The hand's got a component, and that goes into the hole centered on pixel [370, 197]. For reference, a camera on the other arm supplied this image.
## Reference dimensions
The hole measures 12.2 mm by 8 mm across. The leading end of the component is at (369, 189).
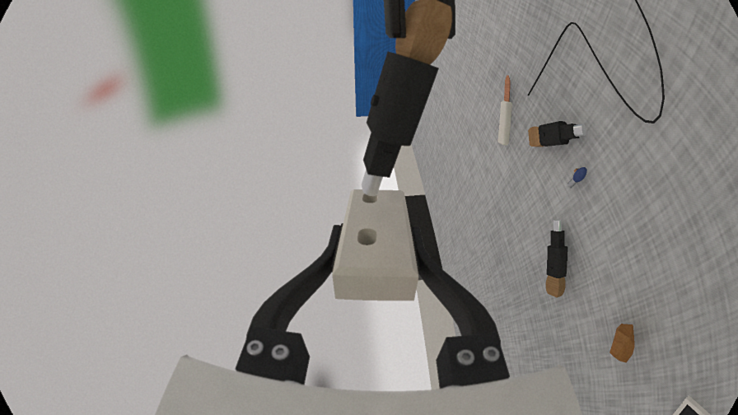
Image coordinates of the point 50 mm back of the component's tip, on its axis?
(402, 88)
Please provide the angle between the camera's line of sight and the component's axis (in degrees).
60°
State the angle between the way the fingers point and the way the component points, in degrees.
20°
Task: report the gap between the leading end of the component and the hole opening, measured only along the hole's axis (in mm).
10.9 mm
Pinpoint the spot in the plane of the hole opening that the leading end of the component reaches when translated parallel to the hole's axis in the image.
(368, 209)
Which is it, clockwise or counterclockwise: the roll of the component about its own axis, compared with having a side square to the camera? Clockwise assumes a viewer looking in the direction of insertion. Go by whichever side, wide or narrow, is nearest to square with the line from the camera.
Counterclockwise
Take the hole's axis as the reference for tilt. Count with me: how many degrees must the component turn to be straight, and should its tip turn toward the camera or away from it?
6 degrees, toward the camera.
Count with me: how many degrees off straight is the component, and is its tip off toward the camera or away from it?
6 degrees, away from the camera.
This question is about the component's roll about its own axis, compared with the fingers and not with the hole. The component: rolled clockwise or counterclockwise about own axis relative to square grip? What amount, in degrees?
Clockwise, 1°
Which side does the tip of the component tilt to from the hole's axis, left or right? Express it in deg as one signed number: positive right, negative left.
-15
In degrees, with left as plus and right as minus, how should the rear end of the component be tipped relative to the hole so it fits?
+15°
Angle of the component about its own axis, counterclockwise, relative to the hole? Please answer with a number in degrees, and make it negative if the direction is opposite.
13
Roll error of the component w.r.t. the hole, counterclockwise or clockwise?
Counterclockwise
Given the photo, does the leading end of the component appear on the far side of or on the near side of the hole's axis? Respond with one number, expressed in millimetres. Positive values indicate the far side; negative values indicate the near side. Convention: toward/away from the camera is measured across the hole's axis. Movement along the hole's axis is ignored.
-12.6
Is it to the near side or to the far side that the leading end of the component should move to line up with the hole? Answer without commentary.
Far side
